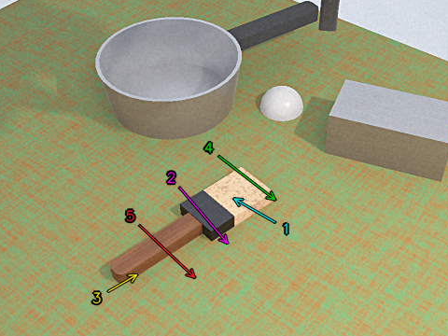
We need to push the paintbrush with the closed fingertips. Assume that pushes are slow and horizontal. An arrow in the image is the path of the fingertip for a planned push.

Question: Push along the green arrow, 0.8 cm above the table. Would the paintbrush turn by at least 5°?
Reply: Yes.
